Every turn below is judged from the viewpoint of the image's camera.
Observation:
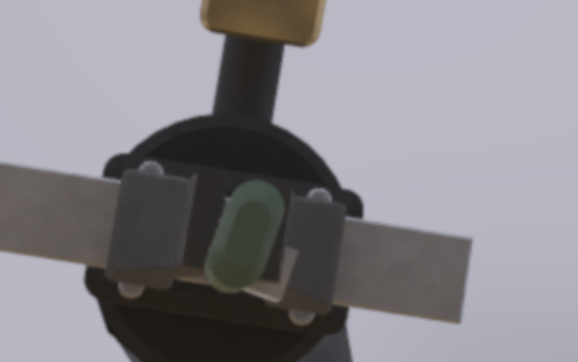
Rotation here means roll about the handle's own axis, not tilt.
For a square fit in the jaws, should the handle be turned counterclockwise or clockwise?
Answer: counterclockwise
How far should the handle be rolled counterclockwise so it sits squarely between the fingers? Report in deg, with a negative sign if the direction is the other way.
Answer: 11
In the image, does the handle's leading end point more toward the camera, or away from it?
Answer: toward
